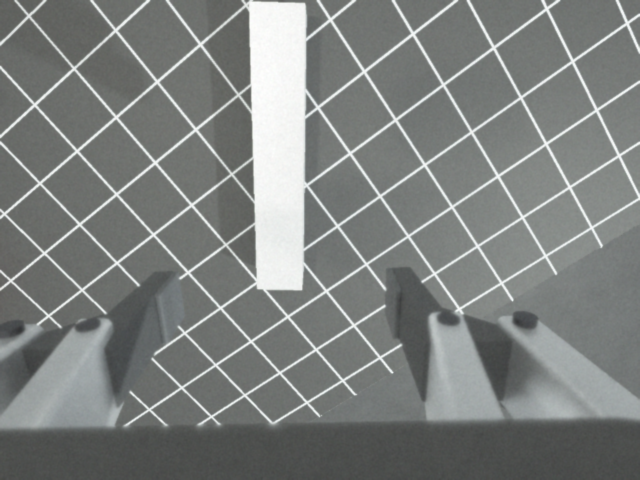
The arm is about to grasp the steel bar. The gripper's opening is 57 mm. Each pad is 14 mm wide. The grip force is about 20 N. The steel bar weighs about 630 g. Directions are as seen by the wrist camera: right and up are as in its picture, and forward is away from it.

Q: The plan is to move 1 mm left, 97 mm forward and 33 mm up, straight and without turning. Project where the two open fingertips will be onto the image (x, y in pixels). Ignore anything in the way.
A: [243, 205] and [353, 203]

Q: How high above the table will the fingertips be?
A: 15 mm

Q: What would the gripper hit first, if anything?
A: Nothing
